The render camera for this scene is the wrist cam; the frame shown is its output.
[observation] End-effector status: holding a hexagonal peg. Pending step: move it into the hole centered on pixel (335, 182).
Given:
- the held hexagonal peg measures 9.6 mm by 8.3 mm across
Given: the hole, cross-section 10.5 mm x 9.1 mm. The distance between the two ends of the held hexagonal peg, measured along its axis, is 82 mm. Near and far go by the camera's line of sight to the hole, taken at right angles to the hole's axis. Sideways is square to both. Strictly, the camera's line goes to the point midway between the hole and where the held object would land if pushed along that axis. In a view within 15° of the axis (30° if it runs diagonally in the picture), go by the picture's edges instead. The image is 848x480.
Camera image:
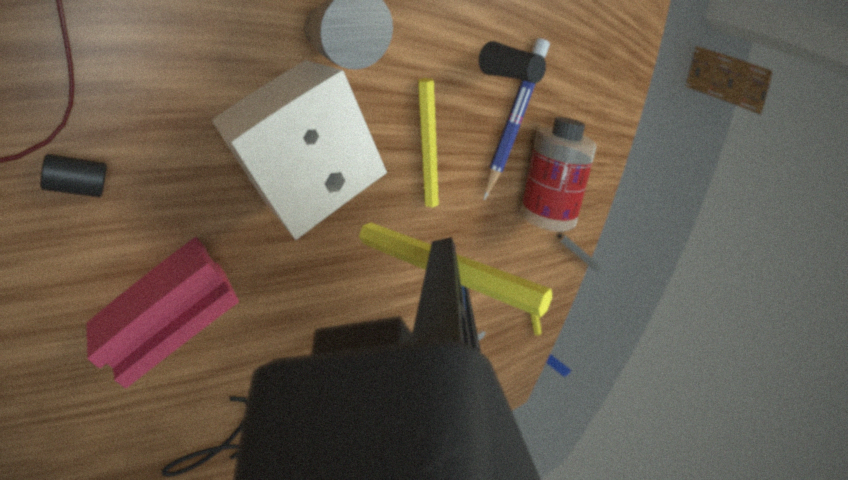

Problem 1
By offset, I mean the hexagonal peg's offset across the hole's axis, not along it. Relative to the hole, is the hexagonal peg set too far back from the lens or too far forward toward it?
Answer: Too far back from the lens, 14.1 mm.
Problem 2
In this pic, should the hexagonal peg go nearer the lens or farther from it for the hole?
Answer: Nearer
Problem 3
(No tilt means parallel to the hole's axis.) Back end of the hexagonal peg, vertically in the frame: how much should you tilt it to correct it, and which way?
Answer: 13.5°, down
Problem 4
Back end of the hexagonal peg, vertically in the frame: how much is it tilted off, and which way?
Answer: 13.5°, up
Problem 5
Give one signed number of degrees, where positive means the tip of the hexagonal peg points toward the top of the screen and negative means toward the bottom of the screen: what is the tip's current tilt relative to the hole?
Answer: -13.5
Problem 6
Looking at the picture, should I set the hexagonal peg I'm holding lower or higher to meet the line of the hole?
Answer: higher
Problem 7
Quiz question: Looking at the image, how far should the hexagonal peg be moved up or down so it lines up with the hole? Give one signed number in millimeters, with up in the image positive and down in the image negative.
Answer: +8.1 mm
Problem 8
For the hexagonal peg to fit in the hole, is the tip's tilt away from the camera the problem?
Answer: No
